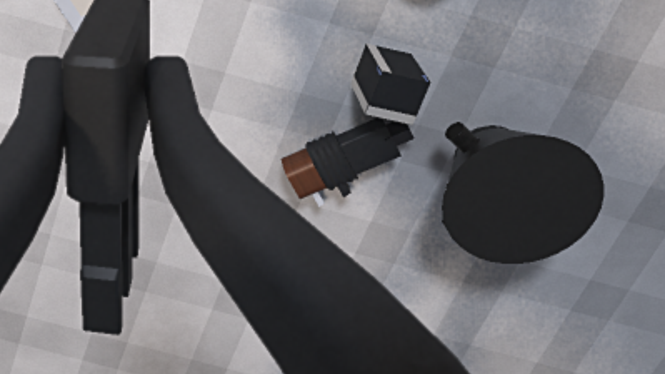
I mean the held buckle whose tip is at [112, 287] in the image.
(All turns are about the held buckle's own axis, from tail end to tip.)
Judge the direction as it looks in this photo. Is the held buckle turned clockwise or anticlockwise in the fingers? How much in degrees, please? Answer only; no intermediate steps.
clockwise, 11°
